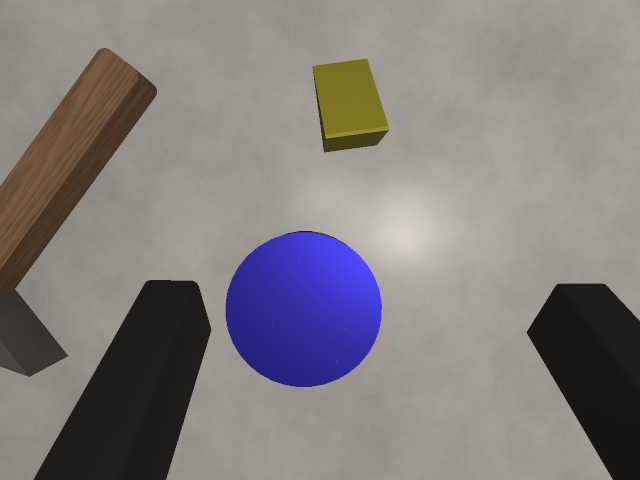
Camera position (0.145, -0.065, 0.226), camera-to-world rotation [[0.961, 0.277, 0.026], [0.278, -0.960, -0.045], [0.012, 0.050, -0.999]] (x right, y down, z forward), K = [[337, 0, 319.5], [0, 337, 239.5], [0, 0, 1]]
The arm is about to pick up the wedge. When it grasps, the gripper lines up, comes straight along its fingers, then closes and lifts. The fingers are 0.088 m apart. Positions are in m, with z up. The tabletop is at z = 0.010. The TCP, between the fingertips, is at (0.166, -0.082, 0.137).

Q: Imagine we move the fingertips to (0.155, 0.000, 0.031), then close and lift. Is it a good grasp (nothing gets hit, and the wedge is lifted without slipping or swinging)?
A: Yes.

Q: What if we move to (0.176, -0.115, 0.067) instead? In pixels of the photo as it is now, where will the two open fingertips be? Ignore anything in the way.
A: (256, 341) and (440, 342)

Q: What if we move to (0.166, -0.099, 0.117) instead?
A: (213, 338) and (481, 340)
